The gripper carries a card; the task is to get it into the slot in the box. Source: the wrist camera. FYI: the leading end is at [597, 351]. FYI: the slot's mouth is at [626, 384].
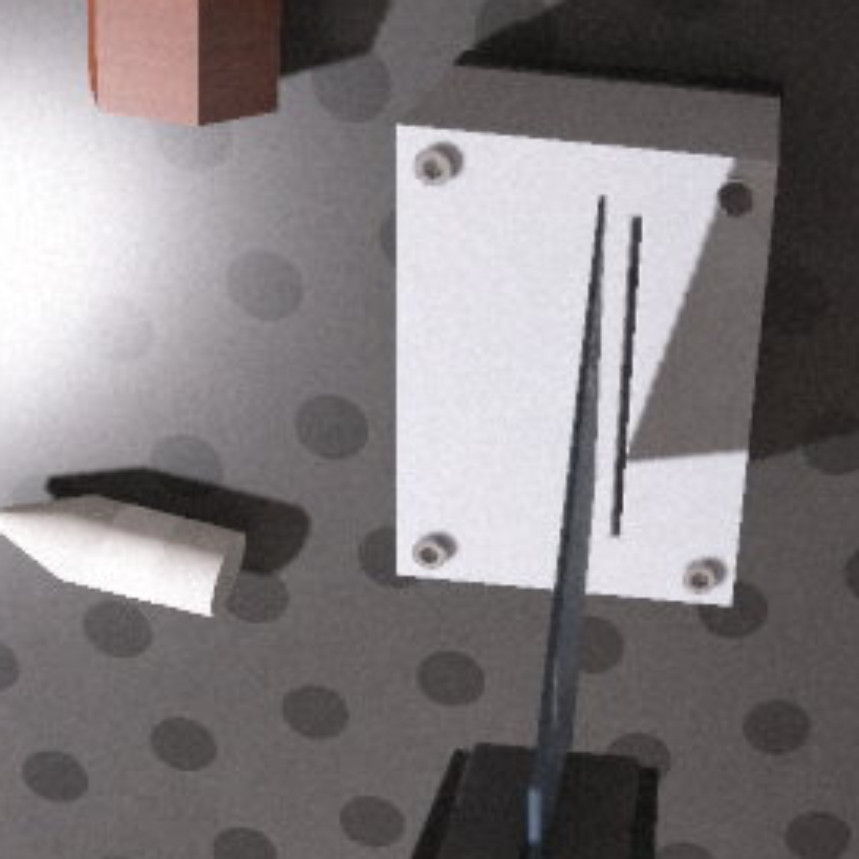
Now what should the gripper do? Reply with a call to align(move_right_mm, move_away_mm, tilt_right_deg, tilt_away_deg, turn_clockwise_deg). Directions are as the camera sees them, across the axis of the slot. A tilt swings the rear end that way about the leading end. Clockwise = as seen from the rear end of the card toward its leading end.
align(5.4, 9.5, -7, -13, 0)

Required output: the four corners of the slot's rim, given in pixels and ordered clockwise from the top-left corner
[632, 222], [642, 223], [620, 531], [612, 530]

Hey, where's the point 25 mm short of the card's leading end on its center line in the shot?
[584, 478]

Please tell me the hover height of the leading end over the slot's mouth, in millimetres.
10.8

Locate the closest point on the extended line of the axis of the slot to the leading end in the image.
[618, 418]

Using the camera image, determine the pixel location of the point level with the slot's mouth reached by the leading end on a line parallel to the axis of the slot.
[606, 320]
